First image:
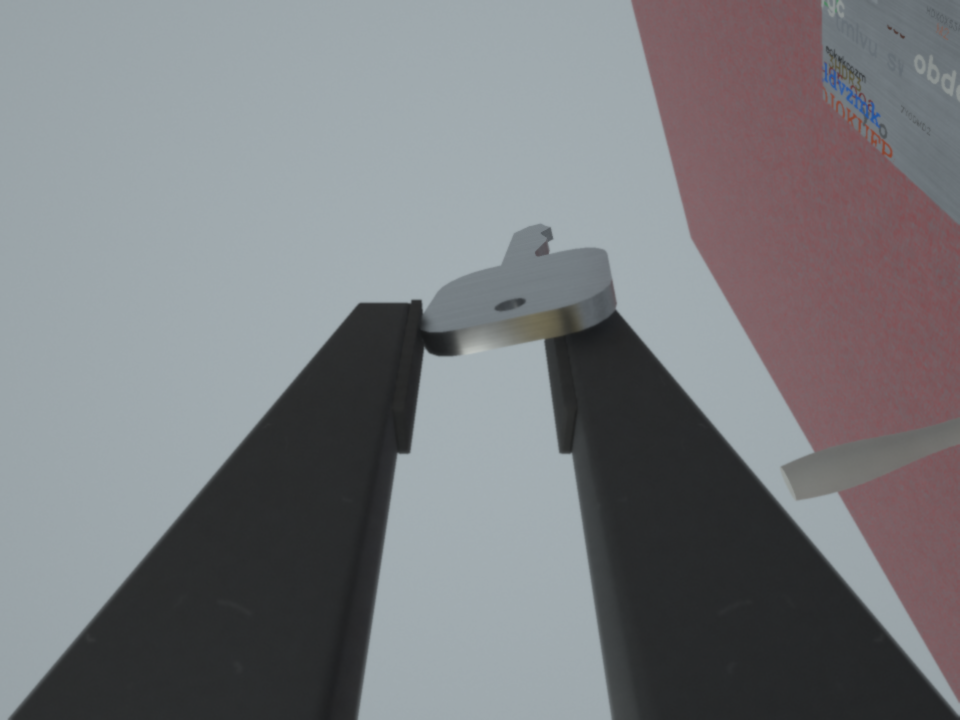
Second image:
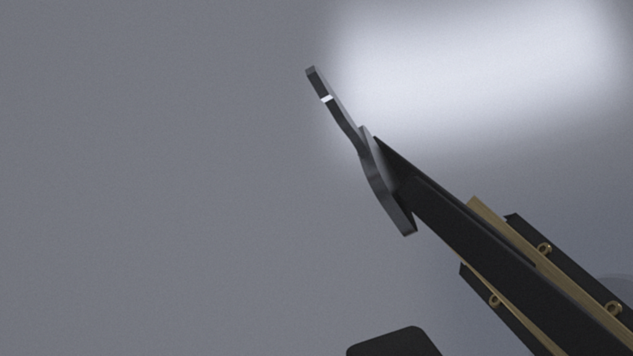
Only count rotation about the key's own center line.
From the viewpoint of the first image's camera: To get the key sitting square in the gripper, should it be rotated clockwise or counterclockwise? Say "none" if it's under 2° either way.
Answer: clockwise
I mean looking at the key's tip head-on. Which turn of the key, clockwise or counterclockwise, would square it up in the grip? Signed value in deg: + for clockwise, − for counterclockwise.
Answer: -16
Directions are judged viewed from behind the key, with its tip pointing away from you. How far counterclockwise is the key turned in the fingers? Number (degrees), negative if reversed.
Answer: 16
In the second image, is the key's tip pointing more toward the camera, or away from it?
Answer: toward
